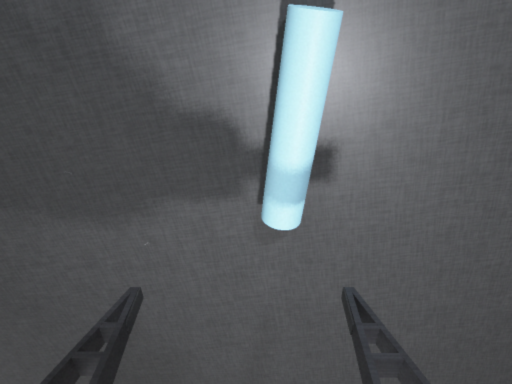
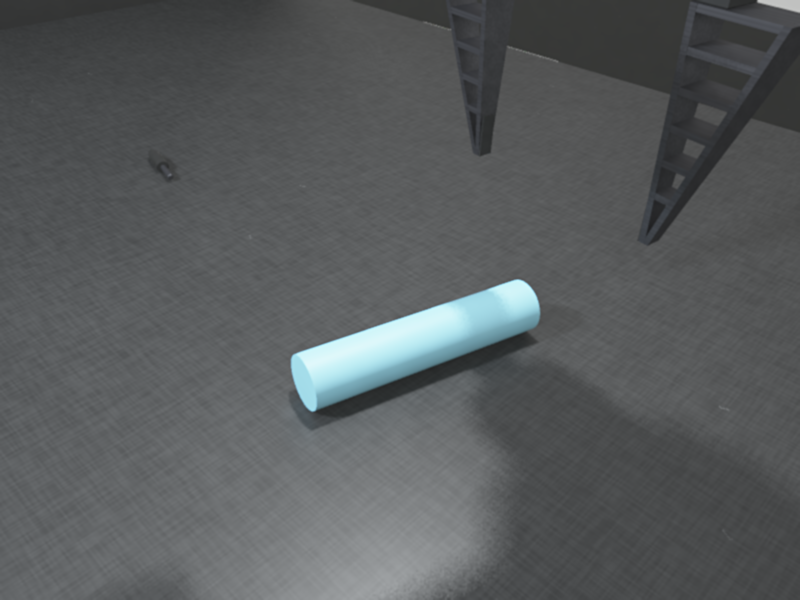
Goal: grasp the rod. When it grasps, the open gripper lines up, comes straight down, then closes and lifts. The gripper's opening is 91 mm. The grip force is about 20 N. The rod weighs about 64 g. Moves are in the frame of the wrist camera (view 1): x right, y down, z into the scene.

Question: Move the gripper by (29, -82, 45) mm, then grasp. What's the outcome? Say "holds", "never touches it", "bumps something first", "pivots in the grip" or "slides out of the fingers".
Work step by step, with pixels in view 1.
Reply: Open fingertips: (216, 131) and (371, 130)
Their height above the table: 11 mm
Way in: clear.
The fingers overlap it by 16 mm from their tips.
Width at the pads: 27 mm
Once gripped, the pads press on it about 5° from head-on.
Weight: about 64 g
Center of mass: (295, 130), 1 mm horizontally from the middle of where it's gripped
The pads can hold that.
Answer: holds
